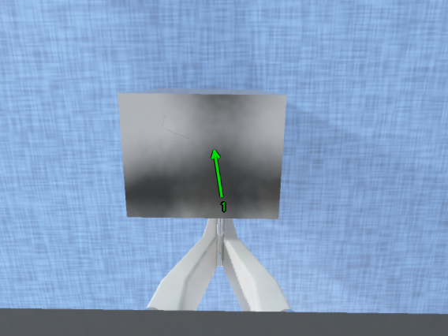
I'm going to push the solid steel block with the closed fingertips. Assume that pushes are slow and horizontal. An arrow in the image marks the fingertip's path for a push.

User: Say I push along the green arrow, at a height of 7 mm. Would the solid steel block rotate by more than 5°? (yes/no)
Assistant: no
